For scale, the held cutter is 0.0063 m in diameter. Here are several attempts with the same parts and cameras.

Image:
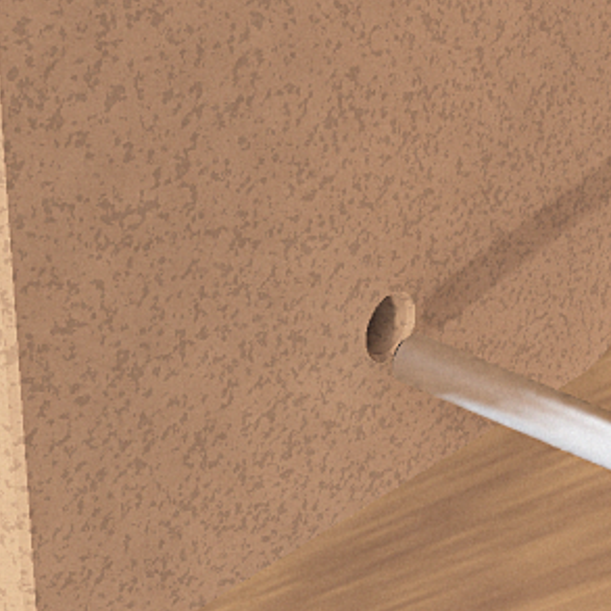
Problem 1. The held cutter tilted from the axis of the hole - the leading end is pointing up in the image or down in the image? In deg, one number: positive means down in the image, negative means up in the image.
-1
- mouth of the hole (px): (391,326)
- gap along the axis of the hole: 3.0 mm

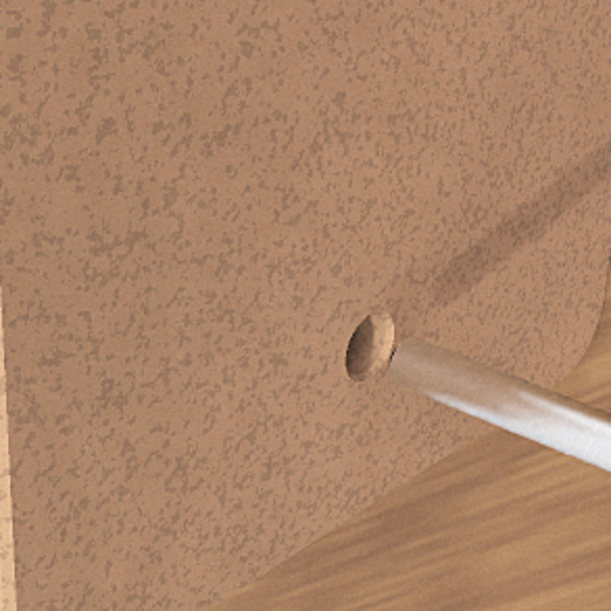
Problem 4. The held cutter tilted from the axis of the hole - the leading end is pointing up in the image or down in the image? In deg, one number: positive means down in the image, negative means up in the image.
0
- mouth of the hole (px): (370,346)
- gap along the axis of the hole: 4.7 mm

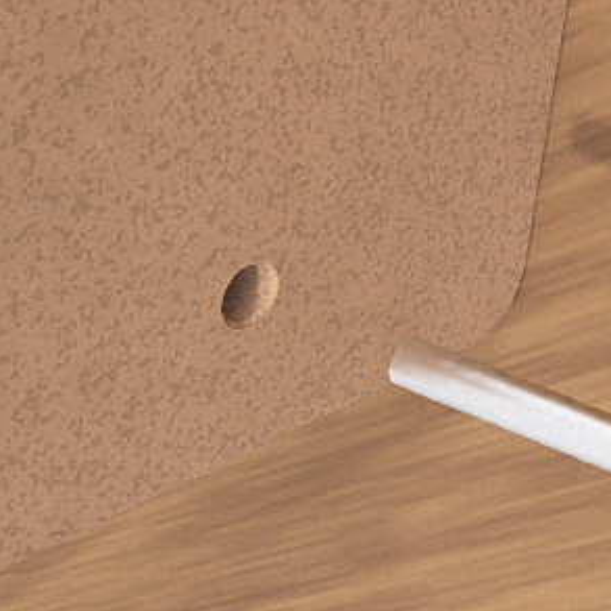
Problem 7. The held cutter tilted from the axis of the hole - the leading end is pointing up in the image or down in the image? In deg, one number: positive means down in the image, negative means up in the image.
5
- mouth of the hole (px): (250,295)
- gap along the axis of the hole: 21.0 mm

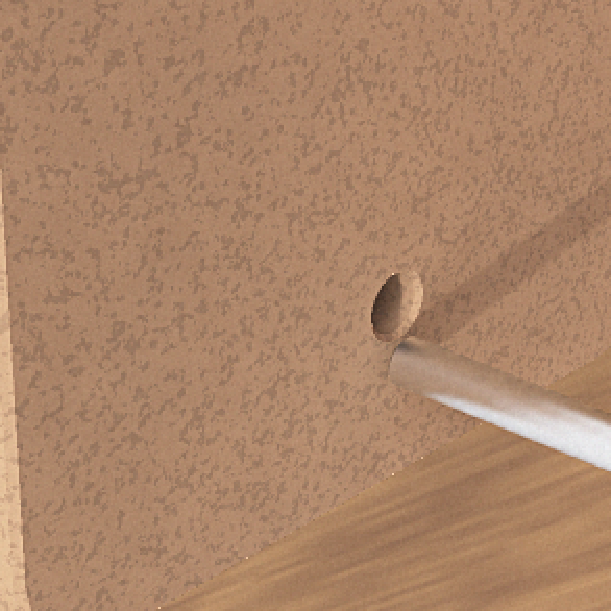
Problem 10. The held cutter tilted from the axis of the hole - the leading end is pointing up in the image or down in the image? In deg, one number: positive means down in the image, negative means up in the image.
1
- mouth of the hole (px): (397,305)
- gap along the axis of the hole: 1.2 mm

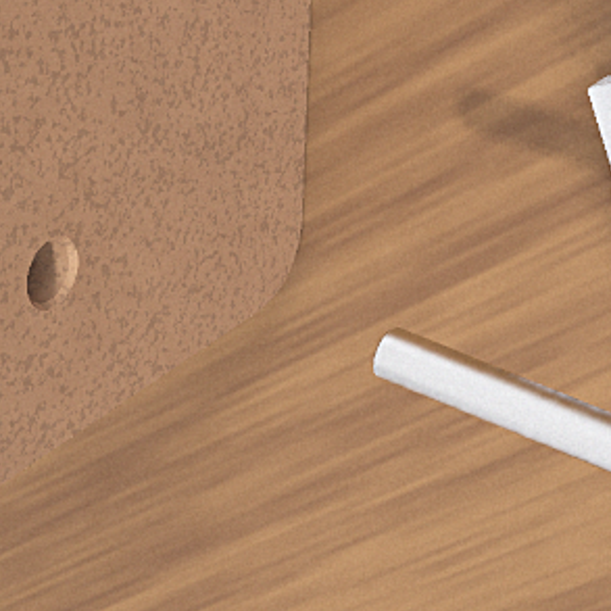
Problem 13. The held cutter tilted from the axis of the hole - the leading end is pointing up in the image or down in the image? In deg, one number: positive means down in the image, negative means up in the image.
-6
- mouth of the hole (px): (52,273)
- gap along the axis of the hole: 40.7 mm
